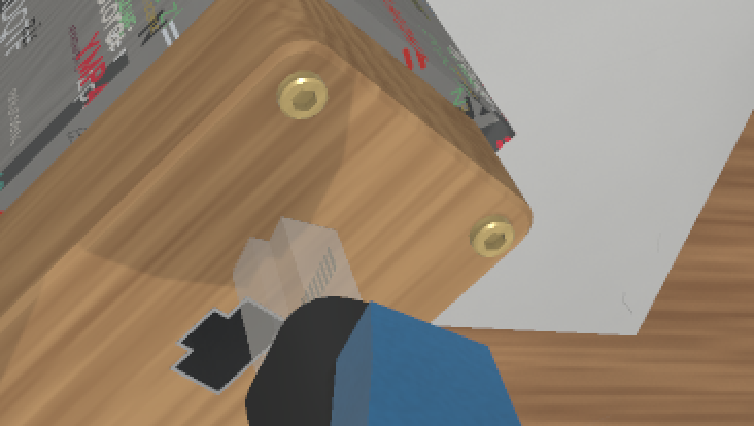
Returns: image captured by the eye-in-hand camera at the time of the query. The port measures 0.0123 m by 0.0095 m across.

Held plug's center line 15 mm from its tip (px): (316, 363)
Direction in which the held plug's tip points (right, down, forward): [-0.20, -0.41, 0.89]
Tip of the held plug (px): (286, 264)

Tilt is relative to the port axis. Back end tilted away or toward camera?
toward

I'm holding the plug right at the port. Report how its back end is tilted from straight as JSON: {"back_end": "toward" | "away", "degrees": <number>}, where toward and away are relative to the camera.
{"back_end": "toward", "degrees": 4}

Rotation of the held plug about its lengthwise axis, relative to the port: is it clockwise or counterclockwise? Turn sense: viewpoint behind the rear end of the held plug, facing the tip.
Counterclockwise

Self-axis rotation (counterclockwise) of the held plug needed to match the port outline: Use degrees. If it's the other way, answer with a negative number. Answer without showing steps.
-21
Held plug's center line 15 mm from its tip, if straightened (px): (323, 368)
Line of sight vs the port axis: 47°

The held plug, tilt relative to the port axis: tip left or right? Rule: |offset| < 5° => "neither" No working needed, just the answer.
neither
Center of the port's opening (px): (232, 346)
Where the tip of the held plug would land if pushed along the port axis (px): (273, 225)
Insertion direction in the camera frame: [-0.25, -0.45, 0.86]

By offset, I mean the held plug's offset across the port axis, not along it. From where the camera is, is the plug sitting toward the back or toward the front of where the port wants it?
front

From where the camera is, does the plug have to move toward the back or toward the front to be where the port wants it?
back
